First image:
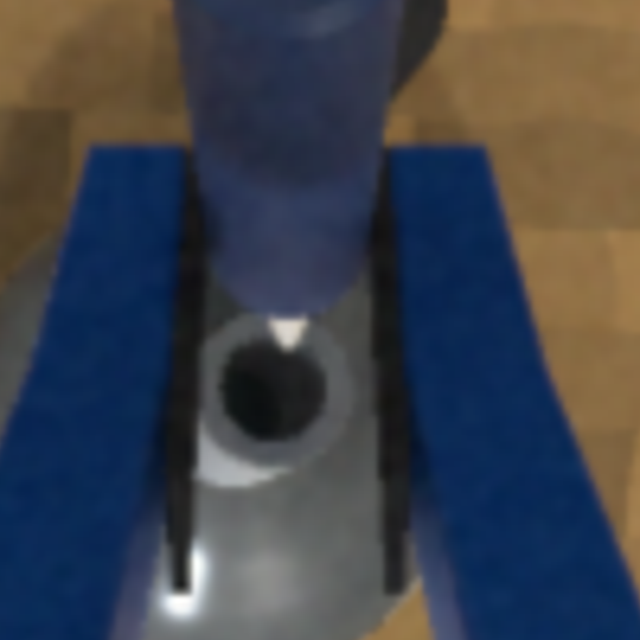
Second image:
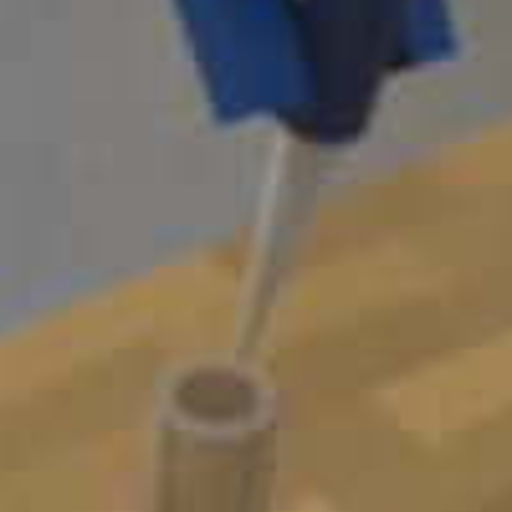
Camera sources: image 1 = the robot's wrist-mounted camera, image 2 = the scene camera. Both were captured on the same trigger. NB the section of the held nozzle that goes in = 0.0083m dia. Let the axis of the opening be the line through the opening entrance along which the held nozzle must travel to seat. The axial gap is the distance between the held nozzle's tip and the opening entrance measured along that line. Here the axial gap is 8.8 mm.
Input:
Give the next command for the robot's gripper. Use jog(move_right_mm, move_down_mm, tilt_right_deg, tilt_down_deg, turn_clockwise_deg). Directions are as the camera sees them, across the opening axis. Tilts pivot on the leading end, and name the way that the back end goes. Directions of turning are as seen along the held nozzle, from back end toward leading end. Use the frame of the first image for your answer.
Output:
jog(-0.3, 3.9, 7, 5, 0)
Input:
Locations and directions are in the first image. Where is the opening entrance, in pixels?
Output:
(273, 387)
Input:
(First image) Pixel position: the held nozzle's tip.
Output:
(287, 339)
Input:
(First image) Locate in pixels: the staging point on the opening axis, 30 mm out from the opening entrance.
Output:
(313, 357)
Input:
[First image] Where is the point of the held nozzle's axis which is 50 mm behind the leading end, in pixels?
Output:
(287, 211)
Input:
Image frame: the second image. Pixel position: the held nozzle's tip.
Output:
(239, 362)
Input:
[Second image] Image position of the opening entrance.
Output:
(217, 395)
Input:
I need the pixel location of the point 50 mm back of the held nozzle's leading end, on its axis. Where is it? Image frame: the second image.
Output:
(338, 47)
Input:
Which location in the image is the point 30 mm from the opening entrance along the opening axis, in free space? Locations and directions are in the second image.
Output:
(237, 214)
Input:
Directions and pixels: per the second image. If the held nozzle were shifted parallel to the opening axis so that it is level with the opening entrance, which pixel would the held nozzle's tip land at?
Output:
(233, 413)
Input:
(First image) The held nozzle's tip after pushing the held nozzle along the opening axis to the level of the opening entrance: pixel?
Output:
(276, 349)
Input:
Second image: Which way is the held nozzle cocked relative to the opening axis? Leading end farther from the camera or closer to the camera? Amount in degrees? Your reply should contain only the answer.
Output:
closer, 1°
